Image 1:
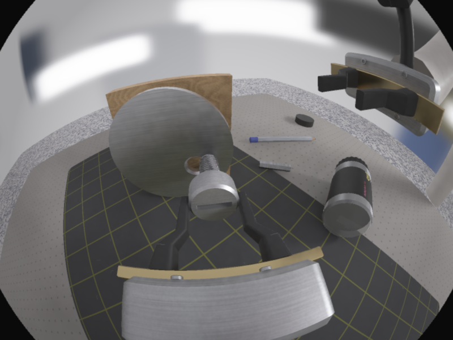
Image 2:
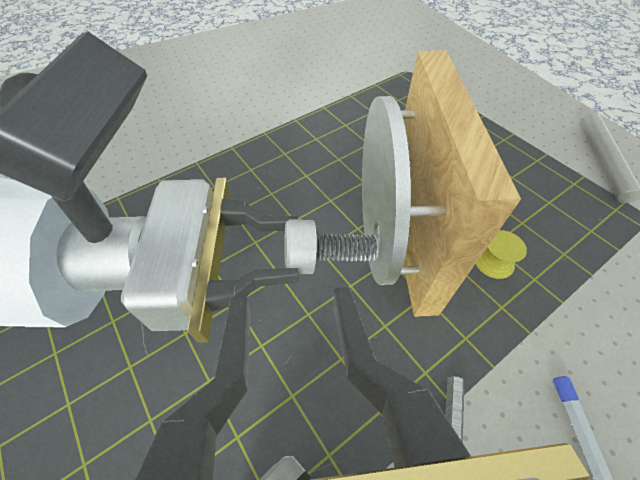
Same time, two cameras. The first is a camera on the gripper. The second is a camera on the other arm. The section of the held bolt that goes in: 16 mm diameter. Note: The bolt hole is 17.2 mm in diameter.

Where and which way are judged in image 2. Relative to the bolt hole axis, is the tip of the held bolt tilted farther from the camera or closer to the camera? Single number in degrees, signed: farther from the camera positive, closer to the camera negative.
+8
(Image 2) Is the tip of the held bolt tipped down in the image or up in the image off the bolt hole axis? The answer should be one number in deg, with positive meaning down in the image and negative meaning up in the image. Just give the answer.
+3
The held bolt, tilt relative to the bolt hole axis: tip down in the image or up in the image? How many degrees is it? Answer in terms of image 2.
3° down
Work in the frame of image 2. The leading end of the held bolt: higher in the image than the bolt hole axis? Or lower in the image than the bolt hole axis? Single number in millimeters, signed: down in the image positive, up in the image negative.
+6.2
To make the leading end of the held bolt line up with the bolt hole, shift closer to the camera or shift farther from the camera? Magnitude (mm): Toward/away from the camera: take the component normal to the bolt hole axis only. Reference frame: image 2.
11.2 mm farther
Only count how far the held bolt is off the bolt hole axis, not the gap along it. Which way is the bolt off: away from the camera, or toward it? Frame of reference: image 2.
toward
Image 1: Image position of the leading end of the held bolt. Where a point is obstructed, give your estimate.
[208, 162]
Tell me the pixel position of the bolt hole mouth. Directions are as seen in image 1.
[196, 166]
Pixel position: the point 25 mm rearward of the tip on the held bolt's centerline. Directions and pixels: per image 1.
[210, 179]
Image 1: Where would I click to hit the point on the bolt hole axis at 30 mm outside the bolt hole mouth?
[195, 191]
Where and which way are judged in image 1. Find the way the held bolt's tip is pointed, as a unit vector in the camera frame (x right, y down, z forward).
[-0.16, -0.54, 0.83]
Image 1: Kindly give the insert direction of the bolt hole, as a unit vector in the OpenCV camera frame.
[-0.12, -0.66, 0.74]
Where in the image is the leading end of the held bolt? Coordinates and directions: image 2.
[374, 248]
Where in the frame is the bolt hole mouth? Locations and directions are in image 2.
[376, 237]
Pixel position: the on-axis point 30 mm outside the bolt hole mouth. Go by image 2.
[327, 239]
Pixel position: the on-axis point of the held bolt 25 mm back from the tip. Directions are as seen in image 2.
[332, 247]
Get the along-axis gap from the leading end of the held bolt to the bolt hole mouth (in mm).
3.3
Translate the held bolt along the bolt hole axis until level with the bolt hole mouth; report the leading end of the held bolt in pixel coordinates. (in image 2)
[380, 247]
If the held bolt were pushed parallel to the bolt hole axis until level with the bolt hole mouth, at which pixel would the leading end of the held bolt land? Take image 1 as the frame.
[208, 159]
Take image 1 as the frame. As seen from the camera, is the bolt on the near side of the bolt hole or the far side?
near
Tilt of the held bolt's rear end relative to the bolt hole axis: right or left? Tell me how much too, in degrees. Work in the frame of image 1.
1° right
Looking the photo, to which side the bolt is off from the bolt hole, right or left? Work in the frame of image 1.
Right
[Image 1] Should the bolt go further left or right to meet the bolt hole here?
left
